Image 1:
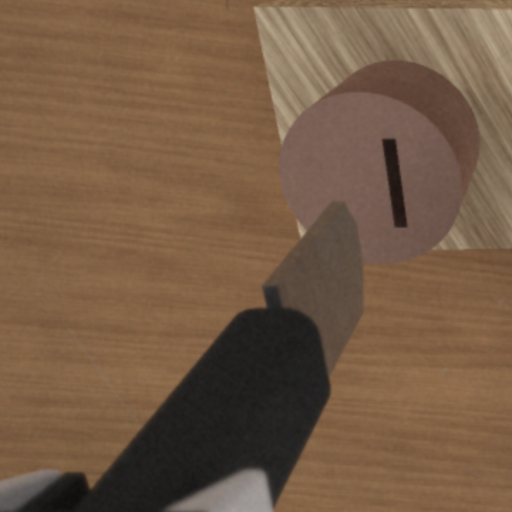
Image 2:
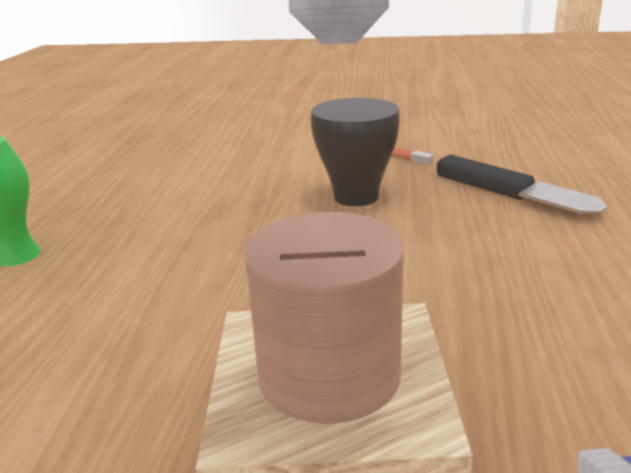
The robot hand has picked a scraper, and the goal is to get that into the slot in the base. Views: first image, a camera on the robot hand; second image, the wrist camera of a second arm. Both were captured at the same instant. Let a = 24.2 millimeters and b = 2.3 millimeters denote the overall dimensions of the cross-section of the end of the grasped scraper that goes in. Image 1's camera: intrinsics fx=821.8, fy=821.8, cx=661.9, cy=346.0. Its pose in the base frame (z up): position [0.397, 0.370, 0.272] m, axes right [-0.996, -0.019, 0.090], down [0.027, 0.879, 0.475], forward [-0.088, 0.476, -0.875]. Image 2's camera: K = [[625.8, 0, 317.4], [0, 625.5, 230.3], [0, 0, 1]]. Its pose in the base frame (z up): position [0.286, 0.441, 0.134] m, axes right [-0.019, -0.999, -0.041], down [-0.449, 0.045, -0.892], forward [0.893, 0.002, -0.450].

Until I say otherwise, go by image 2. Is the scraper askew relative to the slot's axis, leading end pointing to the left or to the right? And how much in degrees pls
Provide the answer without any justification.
0°
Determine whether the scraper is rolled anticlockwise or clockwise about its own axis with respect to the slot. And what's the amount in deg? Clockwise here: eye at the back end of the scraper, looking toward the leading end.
0°
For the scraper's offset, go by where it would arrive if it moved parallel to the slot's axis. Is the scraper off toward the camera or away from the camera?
toward the camera
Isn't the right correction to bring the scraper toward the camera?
No
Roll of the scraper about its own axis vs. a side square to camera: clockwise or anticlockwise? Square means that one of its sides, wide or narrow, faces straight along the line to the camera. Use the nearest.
Anticlockwise
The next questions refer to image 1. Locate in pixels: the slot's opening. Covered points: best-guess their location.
[395, 184]
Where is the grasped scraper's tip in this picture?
[357, 244]
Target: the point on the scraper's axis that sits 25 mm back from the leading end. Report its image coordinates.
[324, 294]
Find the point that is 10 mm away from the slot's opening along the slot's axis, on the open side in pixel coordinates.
[387, 195]
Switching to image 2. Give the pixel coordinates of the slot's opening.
[322, 255]
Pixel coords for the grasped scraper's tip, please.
[339, 43]
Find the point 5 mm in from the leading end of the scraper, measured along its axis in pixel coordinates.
[339, 22]
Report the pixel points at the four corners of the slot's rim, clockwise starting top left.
[280, 254], [364, 250], [365, 256], [279, 260]
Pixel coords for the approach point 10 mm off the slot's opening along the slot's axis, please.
[321, 225]
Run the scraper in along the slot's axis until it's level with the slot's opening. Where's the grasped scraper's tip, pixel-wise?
[345, 262]
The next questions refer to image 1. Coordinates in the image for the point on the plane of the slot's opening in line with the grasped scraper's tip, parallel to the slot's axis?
[410, 161]
